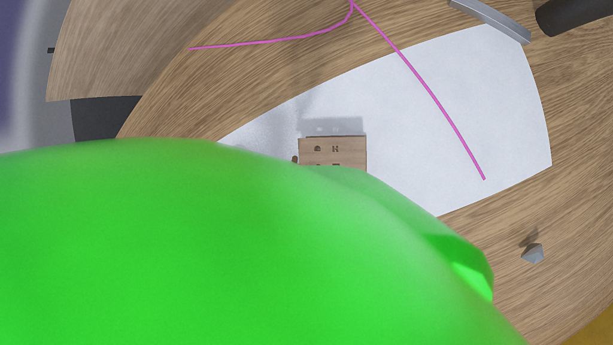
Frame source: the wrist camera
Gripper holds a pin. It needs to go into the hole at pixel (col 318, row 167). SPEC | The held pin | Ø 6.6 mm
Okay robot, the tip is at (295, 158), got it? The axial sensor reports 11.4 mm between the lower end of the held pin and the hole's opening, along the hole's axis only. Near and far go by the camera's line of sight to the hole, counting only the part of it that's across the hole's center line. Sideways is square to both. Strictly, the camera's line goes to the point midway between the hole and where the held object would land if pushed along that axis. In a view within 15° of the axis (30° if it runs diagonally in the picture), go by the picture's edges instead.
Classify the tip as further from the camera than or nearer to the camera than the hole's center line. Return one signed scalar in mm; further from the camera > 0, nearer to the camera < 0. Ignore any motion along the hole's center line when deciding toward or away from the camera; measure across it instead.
+14.2
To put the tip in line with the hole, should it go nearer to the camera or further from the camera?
Nearer
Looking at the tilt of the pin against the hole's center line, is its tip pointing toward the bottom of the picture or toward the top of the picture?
Up
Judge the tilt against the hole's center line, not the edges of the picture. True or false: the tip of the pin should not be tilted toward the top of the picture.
True
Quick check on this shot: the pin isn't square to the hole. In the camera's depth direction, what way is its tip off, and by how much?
Away from the camera, 12°
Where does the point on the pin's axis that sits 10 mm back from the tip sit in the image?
(294, 160)
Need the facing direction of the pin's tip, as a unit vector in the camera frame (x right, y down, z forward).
[0.00, -0.34, 0.94]
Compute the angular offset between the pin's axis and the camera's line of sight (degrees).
16
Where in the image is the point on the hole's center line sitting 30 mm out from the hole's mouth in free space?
(310, 173)
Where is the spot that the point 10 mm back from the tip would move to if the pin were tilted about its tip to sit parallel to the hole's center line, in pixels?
(291, 159)
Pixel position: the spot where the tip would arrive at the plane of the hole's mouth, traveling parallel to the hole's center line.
(298, 156)
